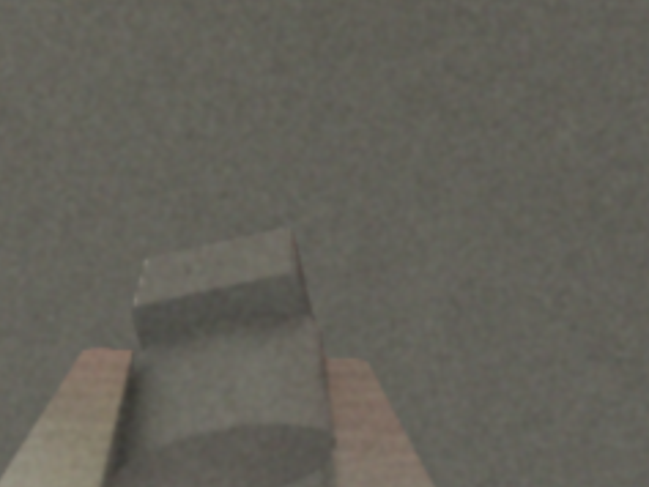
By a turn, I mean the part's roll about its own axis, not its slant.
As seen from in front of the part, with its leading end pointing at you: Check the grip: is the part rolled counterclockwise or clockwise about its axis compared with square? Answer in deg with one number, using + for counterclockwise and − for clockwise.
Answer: -16
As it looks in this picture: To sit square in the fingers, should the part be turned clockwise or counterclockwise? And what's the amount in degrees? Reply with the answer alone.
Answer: clockwise, 16 deg
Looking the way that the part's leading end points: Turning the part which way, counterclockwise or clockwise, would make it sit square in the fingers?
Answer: clockwise
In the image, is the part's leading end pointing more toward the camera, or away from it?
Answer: away
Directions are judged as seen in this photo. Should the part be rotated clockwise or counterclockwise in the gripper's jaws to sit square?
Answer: clockwise
